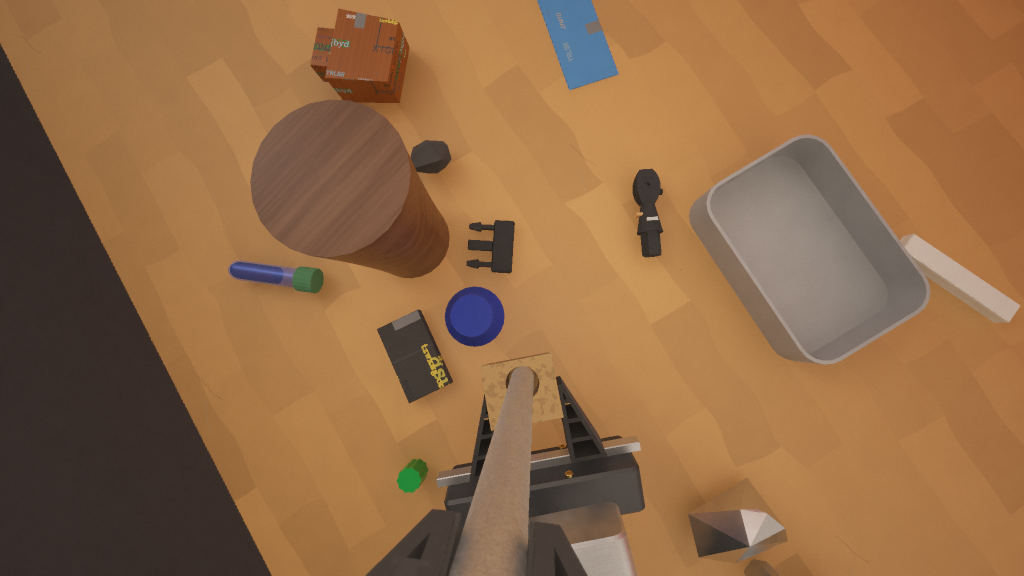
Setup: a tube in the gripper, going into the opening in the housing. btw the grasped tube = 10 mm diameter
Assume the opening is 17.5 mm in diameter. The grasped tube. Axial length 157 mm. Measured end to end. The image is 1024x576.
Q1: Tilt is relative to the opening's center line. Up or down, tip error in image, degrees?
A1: Up 7°
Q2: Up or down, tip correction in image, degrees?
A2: Down 7°
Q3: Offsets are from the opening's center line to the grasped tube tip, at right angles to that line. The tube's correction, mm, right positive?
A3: -0.8 mm
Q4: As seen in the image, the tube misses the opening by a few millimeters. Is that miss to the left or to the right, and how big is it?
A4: To the right, 0.8 mm
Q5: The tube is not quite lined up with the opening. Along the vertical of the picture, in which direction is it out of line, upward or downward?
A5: Upward
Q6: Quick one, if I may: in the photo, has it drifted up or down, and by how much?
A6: Up, 5.0 mm
